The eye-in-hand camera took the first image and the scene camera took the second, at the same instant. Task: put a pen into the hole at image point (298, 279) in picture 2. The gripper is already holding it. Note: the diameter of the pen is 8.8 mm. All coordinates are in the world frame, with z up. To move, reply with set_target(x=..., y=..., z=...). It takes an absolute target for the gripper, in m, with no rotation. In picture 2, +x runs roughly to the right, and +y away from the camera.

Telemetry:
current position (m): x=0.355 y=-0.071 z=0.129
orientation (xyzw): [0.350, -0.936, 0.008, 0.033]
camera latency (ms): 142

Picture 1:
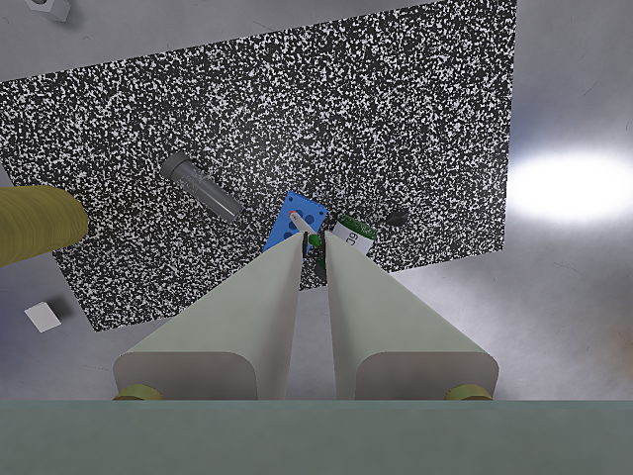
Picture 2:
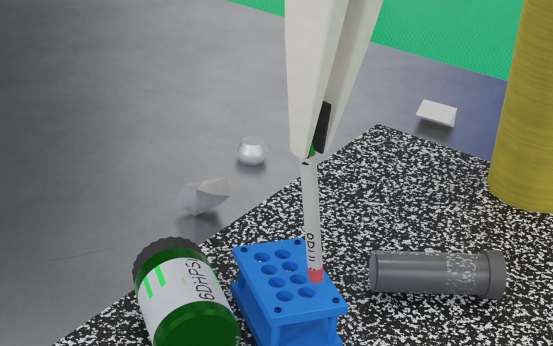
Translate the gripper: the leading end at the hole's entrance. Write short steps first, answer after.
Now at x=0.355 y=-0.071 z=0.129
Move by x=-0.009 y=0.010 z=-0.008
x: 0.355 - 0.009 = 0.346
y: -0.071 + 0.010 = -0.061
z: 0.129 - 0.008 = 0.121
So: set_target(x=0.346, y=-0.061, z=0.121)

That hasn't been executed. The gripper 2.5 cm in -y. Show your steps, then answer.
Now at x=0.355 y=-0.071 z=0.129
Move by x=0.000 y=-0.025 z=0.000
x: 0.355 + 0.000 = 0.355
y: -0.071 - 0.025 = -0.096
z: 0.129 + 0.000 = 0.129
So: set_target(x=0.355, y=-0.096, z=0.129)
